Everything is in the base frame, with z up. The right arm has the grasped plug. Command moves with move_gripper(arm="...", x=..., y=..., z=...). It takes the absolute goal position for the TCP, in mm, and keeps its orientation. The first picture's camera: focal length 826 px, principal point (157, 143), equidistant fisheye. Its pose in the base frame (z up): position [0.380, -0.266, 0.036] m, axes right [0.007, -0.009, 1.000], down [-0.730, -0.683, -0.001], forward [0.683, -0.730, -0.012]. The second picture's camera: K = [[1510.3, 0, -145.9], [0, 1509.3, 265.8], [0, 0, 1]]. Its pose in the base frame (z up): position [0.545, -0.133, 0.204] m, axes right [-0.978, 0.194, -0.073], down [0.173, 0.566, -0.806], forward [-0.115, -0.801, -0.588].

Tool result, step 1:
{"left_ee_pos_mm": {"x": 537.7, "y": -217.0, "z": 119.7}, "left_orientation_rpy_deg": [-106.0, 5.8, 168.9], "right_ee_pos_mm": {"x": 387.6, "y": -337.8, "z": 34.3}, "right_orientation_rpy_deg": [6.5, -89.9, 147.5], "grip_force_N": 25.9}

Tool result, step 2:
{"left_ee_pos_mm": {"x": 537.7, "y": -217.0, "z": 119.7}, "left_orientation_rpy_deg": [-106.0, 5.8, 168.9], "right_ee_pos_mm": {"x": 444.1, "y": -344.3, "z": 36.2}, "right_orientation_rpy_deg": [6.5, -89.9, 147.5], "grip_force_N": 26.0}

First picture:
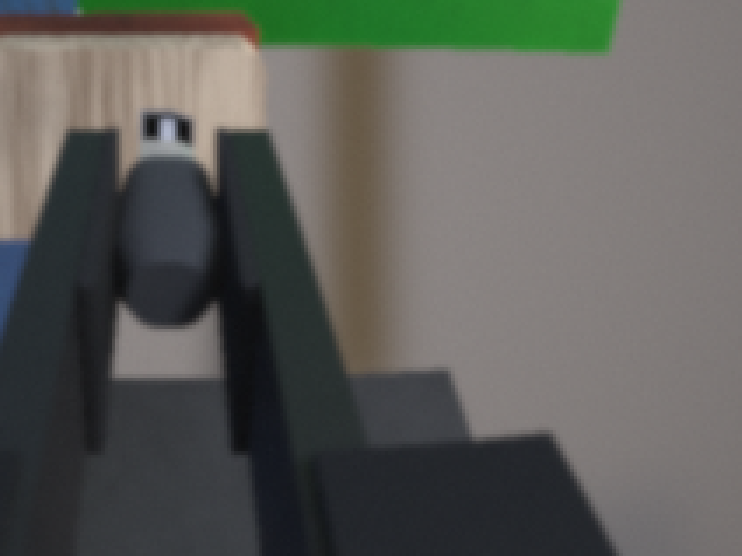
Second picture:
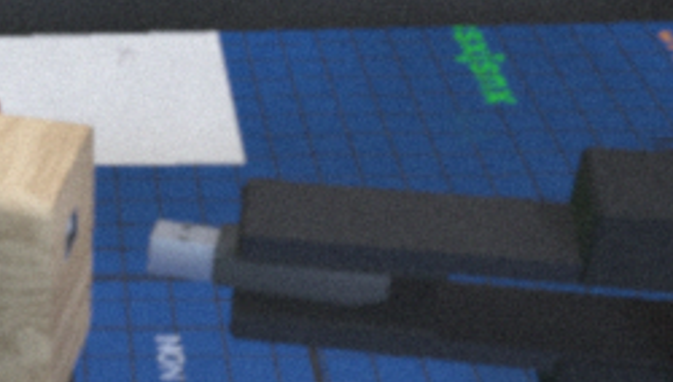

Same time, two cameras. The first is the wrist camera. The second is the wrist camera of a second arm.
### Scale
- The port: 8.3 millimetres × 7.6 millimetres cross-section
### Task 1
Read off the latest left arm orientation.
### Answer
[-106.0, 5.8, 168.9]
